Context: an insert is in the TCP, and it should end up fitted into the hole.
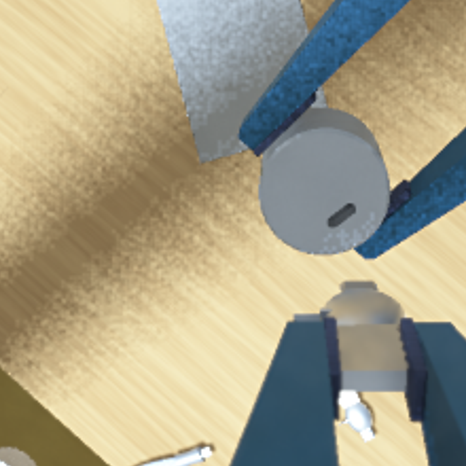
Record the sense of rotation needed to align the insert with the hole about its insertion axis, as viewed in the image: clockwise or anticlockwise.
anticlockwise
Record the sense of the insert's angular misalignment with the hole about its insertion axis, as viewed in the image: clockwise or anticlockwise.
clockwise
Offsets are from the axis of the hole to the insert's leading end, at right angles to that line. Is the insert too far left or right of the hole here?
right
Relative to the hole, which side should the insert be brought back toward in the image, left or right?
Left
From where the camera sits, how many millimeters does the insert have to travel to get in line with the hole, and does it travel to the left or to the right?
1 mm, to the left
